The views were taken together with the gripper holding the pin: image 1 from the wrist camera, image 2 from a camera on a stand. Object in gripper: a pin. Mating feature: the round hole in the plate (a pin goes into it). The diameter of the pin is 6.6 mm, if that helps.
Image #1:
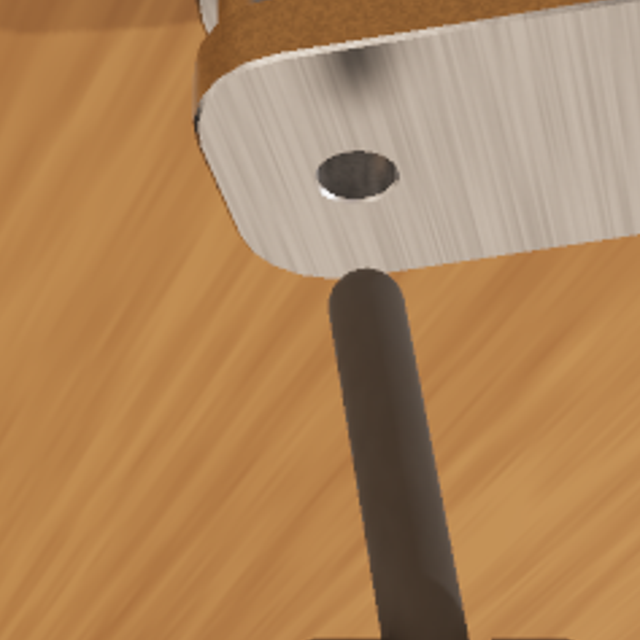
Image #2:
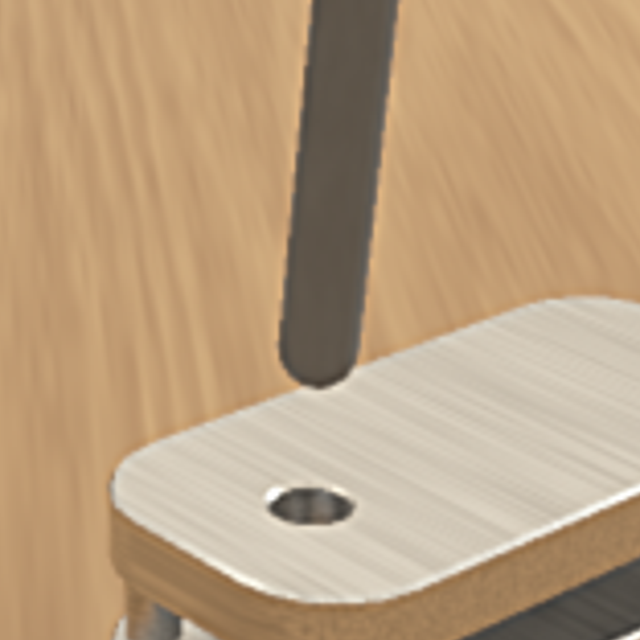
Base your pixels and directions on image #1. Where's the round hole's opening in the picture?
(356, 177)
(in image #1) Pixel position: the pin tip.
(361, 276)
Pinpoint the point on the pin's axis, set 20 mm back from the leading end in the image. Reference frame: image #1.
(395, 471)
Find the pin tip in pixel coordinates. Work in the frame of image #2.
(314, 385)
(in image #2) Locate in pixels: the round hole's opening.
(310, 504)
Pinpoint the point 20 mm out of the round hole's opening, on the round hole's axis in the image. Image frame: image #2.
(316, 278)
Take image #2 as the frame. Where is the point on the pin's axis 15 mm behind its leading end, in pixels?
(333, 204)
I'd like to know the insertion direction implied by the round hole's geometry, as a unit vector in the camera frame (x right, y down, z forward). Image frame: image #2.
[-0.03, 0.83, 0.56]
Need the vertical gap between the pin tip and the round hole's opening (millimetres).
10.8
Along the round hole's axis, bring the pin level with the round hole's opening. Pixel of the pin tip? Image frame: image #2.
(311, 505)
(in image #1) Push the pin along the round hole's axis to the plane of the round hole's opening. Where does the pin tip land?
(356, 178)
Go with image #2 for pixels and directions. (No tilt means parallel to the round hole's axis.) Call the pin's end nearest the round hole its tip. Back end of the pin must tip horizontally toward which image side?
Left
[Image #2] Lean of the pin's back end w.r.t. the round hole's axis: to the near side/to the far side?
Far side
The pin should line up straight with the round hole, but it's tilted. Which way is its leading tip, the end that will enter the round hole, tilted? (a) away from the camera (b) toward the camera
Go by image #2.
b
